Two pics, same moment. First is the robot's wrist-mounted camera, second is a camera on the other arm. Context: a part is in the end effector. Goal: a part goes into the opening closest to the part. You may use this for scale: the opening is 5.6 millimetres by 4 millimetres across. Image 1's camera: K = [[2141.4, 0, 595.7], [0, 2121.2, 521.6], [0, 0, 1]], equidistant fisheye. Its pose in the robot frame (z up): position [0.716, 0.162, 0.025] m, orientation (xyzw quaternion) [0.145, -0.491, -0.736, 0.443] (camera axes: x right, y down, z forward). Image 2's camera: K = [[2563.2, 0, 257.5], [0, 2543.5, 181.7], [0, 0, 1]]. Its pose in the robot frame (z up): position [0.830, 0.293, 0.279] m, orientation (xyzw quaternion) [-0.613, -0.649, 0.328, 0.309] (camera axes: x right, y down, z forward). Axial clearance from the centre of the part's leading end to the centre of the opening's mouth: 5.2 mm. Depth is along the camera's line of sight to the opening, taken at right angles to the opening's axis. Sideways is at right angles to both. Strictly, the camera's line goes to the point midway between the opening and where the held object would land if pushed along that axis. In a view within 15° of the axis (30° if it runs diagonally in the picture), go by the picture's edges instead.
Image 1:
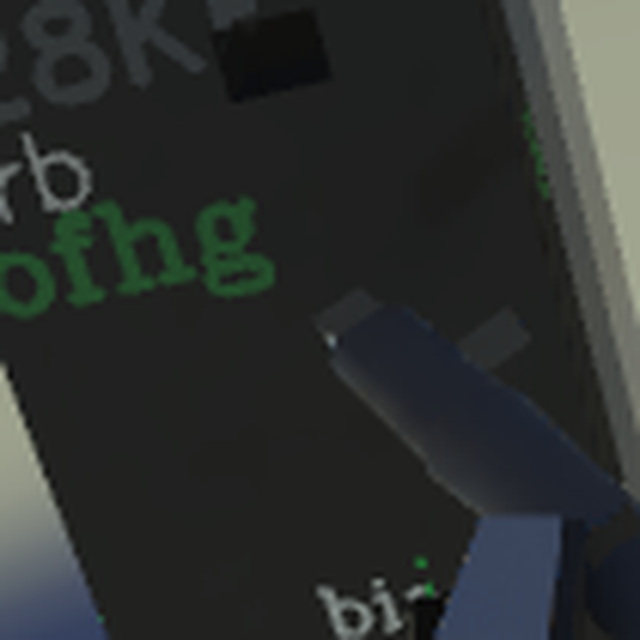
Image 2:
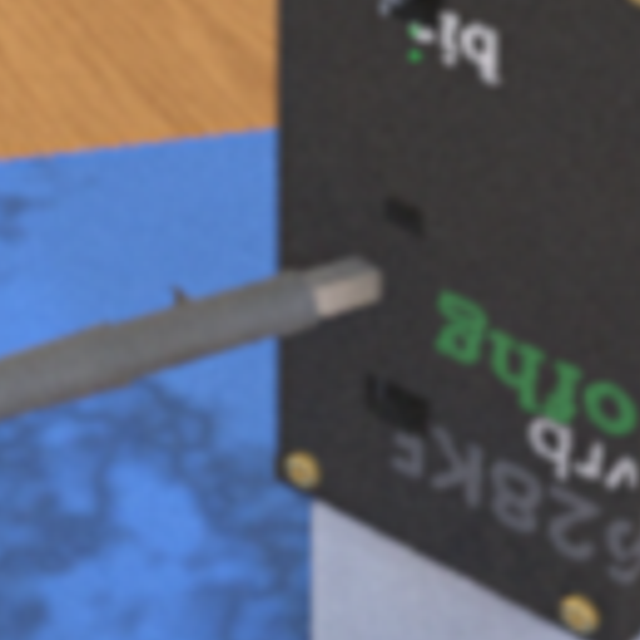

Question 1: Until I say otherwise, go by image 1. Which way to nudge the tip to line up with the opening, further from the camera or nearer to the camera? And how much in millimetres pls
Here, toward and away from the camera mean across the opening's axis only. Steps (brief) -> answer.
Image 1: tip at [344, 316], opening at [360, 353]
Image 2: tip at [370, 276], opening at [403, 216]
Let g be the gap along the axis, d the offset away from image 1's camera, and s the offset to the right in image 1
s ≈ -2.3 mm
In image 1 it looks -2.8 mm out along the axis: 0.43 g + 0.9 d + 0.01 s = -2.8
In image 2 it looks 7.4 mm out along the axis: 0.75 g - 0.66 d + 0.07 s = 7.4
Solving: g = 5.2 mm, d = -5.6 mm
Answer: 5.6 mm further
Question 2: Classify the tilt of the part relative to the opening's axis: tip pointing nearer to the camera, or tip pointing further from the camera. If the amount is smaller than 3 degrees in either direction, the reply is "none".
Further
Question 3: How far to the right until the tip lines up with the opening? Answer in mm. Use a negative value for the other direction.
2.3
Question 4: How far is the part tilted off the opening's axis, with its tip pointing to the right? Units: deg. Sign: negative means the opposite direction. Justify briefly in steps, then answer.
Tip at [344, 316]
50 mm back along its center line: [576, 523]
If it were straight, that would be at [256, 614]
The difference has a component of 283.4 px to the right
At about 14.78 px/mm, that's 283.4 / 14.78 = 19.2 mm
Its back end leans asin(19.2 / 50) = 23° that way, so its tip points to the left
Answer: -23
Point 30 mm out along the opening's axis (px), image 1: [318, 511]
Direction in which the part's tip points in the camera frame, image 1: [-0.42, -0.37, 0.83]
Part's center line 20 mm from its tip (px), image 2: [215, 324]
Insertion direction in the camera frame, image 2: [0.61, -0.47, 0.64]
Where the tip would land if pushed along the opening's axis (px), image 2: [396, 255]
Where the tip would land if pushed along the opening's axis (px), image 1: [351, 293]
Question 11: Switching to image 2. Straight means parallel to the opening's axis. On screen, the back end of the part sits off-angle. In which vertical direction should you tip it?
Down
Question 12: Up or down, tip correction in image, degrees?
Up 21°
